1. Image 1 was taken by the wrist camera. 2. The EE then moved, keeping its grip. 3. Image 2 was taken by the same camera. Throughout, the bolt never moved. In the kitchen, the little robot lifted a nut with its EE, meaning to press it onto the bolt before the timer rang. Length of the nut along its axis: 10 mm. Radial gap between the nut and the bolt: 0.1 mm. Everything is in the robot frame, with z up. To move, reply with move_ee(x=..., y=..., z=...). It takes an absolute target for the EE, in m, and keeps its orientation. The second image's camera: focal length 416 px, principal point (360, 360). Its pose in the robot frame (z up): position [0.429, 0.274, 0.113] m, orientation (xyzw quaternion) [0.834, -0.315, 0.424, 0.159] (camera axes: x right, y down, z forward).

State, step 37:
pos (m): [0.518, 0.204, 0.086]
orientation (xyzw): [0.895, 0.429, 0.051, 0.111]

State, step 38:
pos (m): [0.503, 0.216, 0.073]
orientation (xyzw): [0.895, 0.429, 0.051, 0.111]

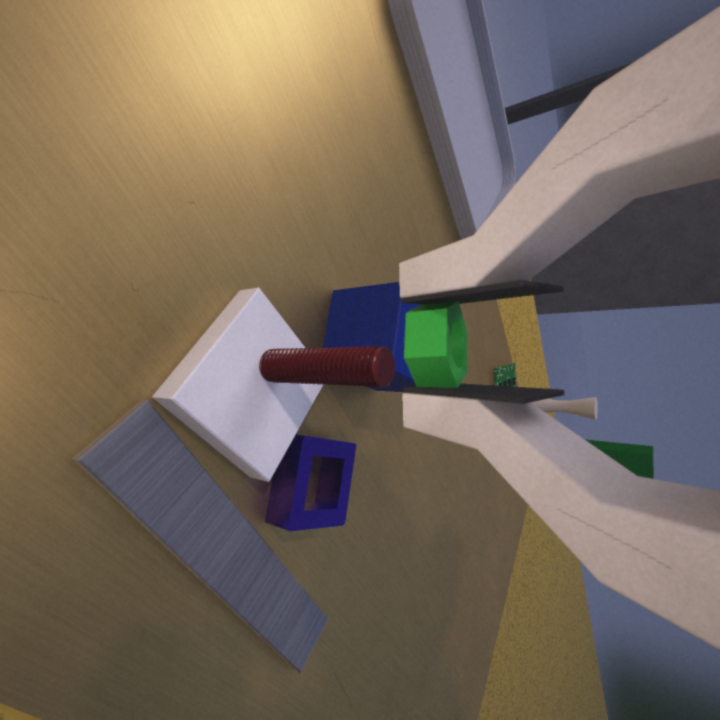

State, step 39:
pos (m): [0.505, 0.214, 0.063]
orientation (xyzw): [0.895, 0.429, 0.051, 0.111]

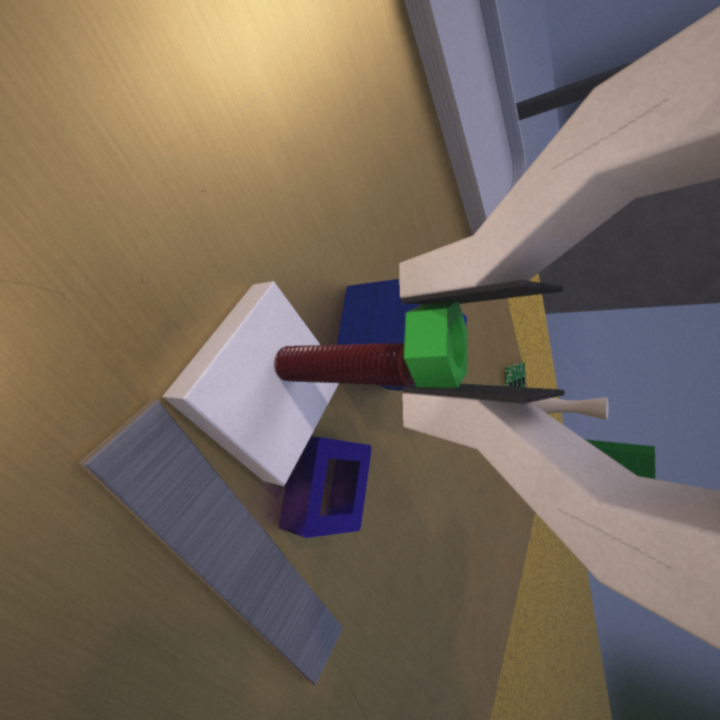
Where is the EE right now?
[0.505, 0.214, 0.063]
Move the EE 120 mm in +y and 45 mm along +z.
move_ee(x=0.505, y=0.334, z=0.108)
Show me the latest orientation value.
[0.895, 0.429, 0.051, 0.111]
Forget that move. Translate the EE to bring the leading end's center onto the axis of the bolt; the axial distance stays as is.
move_ee(x=0.504, y=0.209, z=0.063)
